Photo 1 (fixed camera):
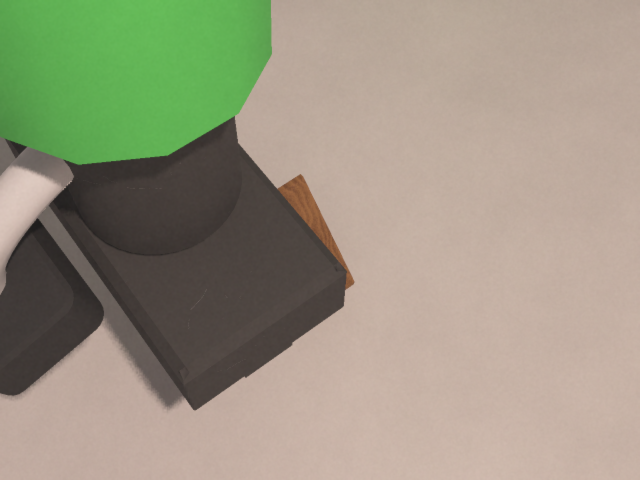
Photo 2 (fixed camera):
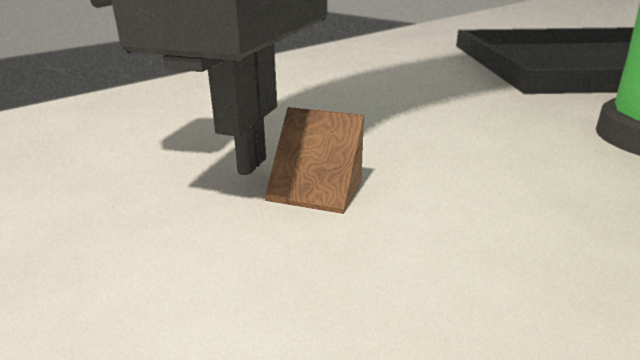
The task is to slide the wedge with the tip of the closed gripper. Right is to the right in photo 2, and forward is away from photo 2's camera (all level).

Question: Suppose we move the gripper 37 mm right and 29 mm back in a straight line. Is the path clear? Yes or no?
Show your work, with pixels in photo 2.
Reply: Path of the gripper's tip: (252, 165) to (314, 188)
Height above the table: 8 mm to 8 mm
After 13 mm, a finger hits the wedge at (285, 117).
Answer: No
